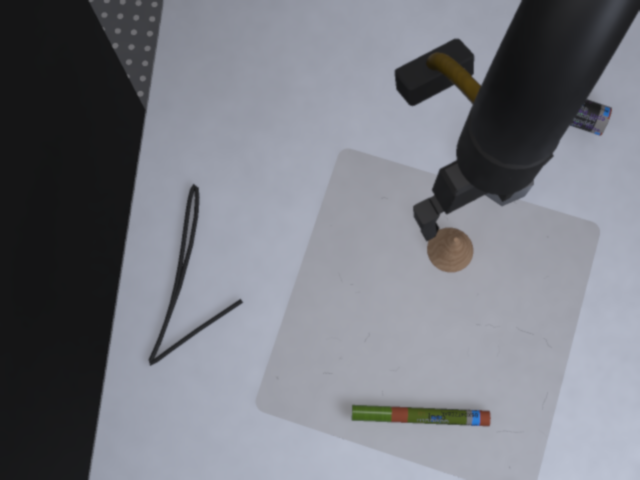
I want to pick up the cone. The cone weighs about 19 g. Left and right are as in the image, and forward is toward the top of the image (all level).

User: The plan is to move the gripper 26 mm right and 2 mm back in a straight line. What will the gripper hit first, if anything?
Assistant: Nothing
